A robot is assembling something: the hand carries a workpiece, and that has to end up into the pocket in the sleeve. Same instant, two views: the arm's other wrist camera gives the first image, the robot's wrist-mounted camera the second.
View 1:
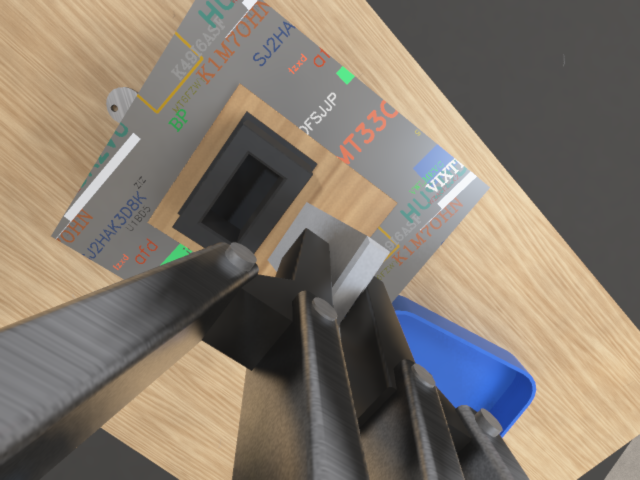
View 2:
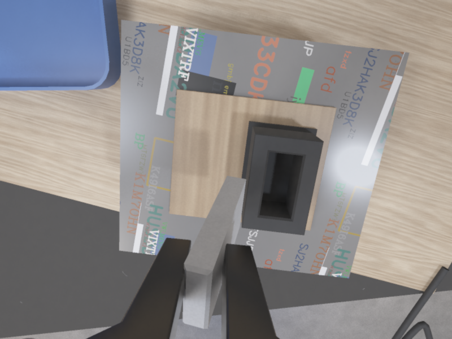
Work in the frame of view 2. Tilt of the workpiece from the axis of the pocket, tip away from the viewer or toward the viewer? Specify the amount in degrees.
toward, 8°

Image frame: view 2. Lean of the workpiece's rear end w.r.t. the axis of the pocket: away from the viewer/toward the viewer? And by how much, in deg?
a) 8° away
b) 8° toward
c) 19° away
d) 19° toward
a

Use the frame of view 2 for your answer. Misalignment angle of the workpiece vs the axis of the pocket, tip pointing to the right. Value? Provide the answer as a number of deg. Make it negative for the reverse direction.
+13

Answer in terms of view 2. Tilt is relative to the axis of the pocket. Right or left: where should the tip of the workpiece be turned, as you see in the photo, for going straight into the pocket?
left

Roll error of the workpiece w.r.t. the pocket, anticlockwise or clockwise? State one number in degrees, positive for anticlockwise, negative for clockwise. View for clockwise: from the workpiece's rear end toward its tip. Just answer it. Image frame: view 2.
0

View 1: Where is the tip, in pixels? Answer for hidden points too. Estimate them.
(295, 236)

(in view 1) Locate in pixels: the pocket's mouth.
(241, 201)

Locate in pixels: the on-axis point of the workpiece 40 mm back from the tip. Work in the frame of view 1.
(340, 274)

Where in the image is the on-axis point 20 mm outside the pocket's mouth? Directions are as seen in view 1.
(235, 217)

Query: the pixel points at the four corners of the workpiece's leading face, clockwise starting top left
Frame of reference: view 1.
(306, 205), (319, 214), (284, 266), (270, 258)

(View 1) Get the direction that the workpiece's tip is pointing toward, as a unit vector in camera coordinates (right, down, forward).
[-0.32, -0.24, 0.92]

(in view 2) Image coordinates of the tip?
(234, 200)

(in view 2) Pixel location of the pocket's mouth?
(280, 187)

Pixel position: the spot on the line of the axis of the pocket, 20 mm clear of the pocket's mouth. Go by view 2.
(288, 205)

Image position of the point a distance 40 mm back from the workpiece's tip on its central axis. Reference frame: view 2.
(204, 277)

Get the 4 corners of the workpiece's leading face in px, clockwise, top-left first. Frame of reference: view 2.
(229, 177), (243, 179), (238, 222), (225, 219)

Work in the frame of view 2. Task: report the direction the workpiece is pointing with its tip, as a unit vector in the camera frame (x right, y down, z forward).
[0.23, -0.45, 0.86]

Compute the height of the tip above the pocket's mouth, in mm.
12.4 mm

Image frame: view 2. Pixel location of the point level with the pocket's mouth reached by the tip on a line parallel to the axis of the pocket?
(234, 189)

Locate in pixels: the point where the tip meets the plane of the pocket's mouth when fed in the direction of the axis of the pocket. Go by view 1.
(294, 225)
